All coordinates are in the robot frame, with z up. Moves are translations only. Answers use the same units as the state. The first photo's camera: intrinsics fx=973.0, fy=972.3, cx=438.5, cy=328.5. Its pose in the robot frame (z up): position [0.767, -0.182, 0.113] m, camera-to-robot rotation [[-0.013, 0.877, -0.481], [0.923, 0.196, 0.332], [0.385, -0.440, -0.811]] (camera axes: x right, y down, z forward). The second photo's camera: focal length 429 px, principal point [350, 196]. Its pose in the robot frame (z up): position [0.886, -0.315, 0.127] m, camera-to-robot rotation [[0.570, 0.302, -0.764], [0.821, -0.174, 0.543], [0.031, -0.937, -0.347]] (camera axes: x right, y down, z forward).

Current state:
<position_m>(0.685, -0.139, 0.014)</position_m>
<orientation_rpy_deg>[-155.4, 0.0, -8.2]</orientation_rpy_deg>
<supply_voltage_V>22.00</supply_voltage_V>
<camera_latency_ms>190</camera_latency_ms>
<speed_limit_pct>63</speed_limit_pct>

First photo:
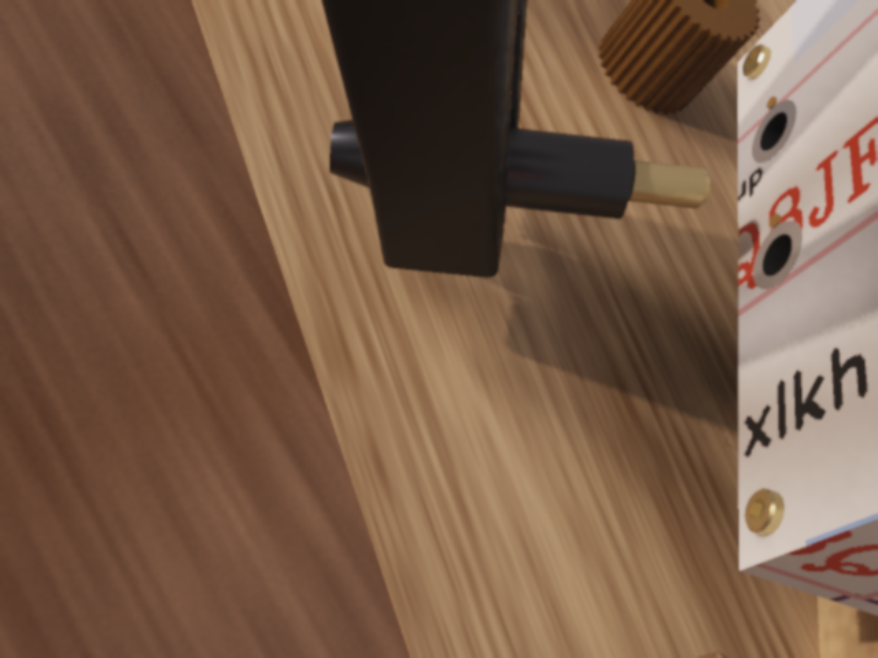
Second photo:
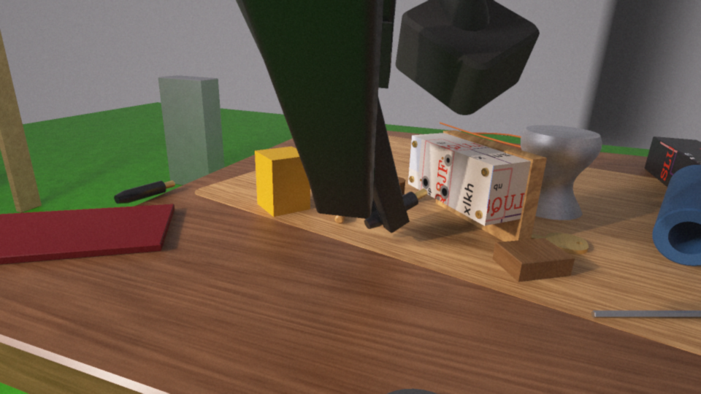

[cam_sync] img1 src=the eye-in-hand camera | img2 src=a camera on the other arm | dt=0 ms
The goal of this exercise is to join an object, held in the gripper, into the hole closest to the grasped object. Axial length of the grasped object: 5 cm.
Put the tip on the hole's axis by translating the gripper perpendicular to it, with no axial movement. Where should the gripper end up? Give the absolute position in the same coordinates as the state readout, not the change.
(0.691, -0.140, 0.014)
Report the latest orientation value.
[-155.4, 0.0, -8.2]
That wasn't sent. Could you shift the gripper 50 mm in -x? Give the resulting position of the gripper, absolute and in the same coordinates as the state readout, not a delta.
(0.635, -0.139, 0.014)
